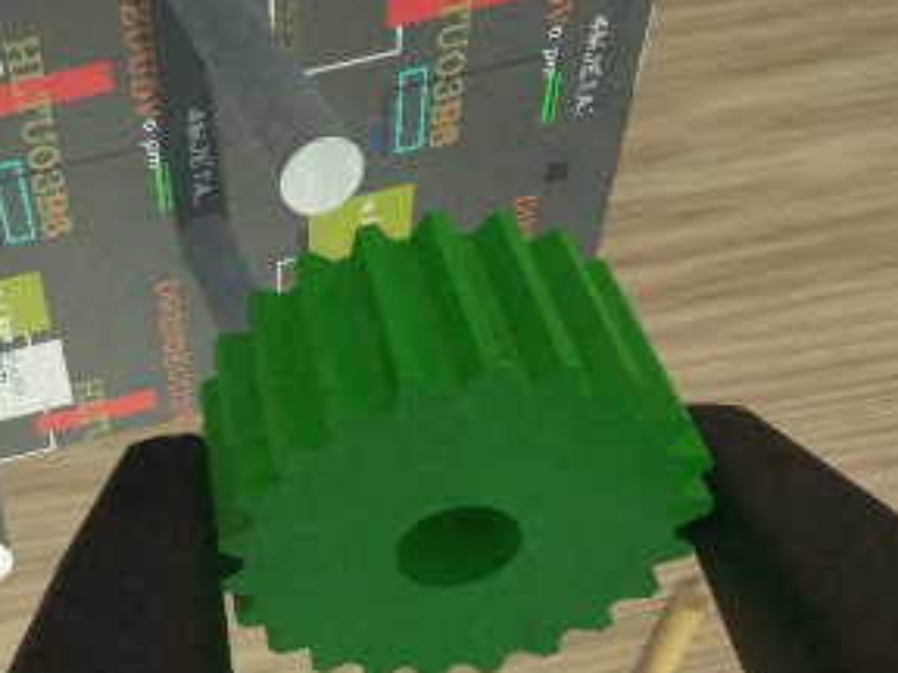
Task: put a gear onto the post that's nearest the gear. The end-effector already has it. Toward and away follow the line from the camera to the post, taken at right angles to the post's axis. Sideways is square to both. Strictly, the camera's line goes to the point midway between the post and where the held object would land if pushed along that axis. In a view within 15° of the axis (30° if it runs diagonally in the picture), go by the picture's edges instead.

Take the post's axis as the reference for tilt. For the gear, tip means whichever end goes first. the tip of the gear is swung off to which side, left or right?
right
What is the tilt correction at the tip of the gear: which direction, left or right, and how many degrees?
Left, 9°
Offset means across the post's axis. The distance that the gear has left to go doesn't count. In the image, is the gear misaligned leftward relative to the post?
Yes
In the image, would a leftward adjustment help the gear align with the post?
No
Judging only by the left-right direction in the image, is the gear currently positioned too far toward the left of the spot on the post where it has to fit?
Yes
